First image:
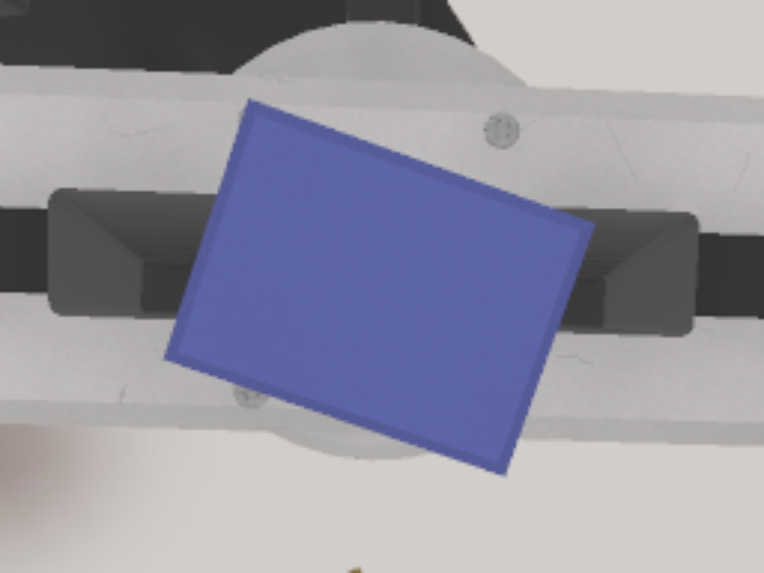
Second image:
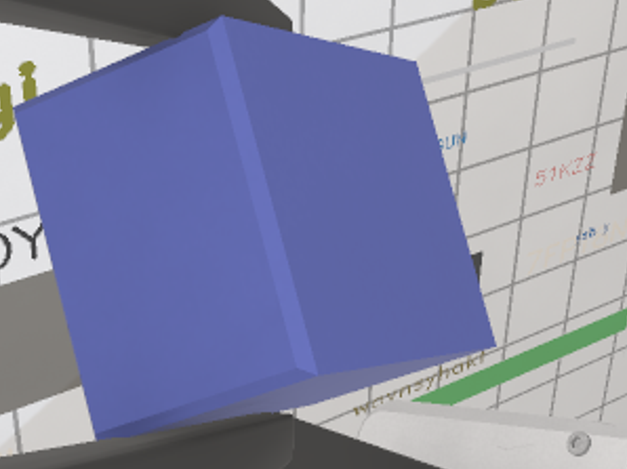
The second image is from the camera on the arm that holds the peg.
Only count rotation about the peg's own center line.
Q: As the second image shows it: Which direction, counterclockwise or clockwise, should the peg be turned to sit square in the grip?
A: Clockwise
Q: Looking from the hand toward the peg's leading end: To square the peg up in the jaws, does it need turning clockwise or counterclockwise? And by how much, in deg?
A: Clockwise, 17.4°
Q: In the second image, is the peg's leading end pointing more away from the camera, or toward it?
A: Away
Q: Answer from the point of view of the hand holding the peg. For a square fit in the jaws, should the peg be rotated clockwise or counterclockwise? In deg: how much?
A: Clockwise, 17.4°
